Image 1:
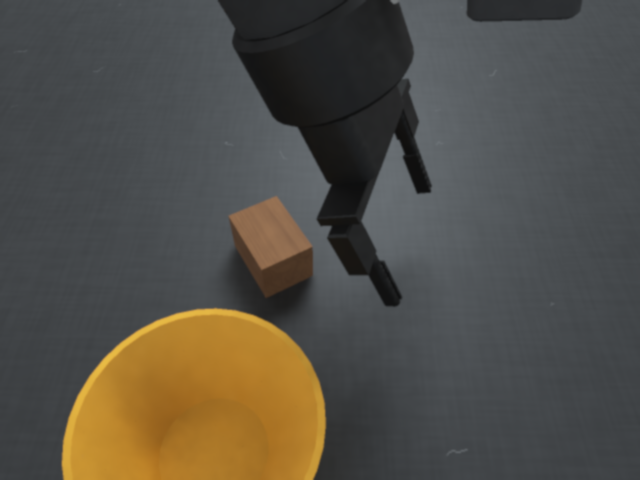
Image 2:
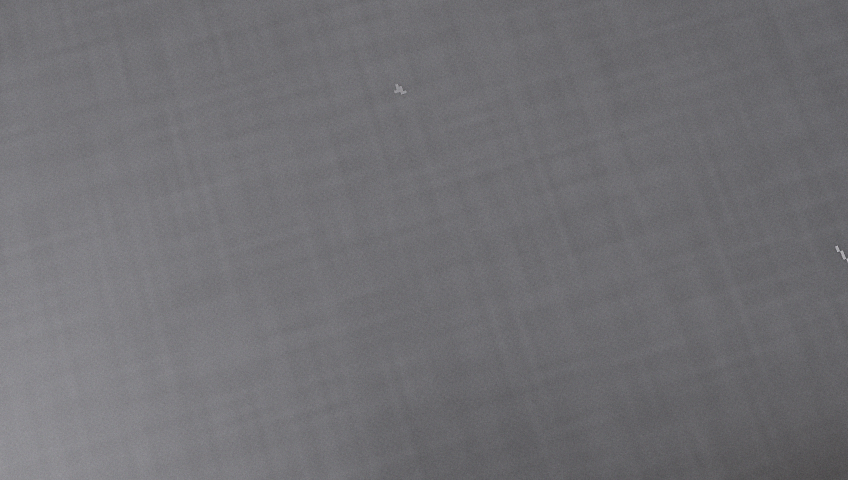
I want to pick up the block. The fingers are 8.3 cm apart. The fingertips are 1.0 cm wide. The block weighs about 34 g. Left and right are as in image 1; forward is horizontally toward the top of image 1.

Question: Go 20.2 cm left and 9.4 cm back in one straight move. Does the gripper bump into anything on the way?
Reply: Yes
